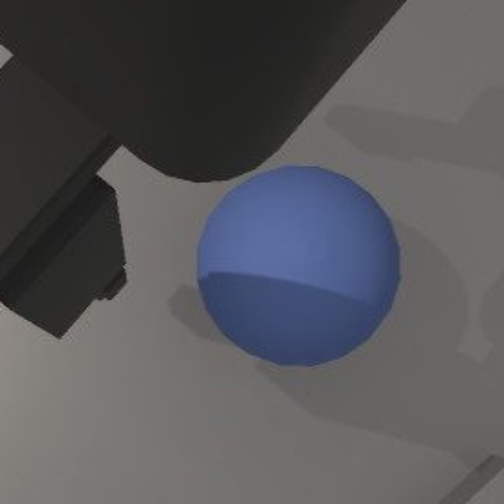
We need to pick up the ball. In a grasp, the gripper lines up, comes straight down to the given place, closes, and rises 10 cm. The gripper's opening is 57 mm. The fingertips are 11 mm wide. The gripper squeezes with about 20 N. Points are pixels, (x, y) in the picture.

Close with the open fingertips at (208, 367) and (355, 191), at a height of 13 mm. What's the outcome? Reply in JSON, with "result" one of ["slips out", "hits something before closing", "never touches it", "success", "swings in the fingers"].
{"result": "success"}
